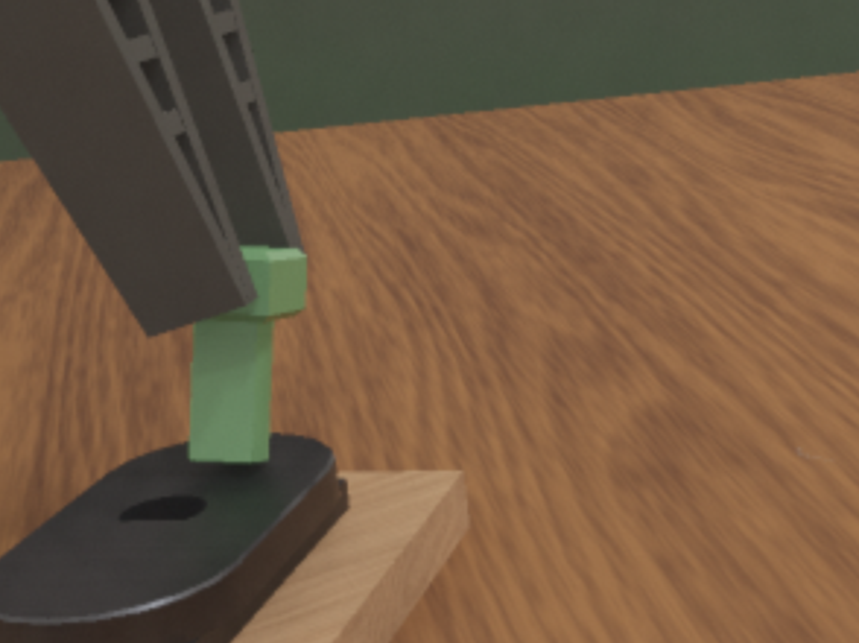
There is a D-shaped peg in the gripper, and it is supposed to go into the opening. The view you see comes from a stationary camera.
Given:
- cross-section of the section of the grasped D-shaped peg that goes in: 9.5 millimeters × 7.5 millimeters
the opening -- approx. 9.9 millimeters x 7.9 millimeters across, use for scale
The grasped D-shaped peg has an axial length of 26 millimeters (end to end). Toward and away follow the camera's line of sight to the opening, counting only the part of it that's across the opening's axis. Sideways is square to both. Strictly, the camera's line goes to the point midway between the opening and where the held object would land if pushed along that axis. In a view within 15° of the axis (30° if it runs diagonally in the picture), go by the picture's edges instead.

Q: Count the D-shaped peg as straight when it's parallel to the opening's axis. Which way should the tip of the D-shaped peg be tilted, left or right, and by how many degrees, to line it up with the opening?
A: Right, 9 degrees
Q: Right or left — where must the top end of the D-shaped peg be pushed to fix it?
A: It must be pushed to the left.
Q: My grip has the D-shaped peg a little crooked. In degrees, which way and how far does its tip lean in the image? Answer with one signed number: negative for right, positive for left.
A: 9°
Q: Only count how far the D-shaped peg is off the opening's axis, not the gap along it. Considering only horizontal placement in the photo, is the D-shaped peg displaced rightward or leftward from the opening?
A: It's displaced rightward.
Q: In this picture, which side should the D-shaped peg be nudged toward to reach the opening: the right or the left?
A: It should be nudged toward the left.
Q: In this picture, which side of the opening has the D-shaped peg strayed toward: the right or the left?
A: It has strayed toward the right.
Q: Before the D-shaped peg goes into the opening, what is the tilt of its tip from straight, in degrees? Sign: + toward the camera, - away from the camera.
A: +9°
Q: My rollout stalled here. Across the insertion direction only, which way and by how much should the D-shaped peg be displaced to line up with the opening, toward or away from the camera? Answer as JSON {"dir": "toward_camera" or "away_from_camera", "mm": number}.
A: {"dir": "toward_camera", "mm": 10.4}
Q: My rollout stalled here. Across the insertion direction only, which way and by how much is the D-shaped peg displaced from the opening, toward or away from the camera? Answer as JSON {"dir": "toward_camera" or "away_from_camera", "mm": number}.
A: {"dir": "away_from_camera", "mm": 10.4}
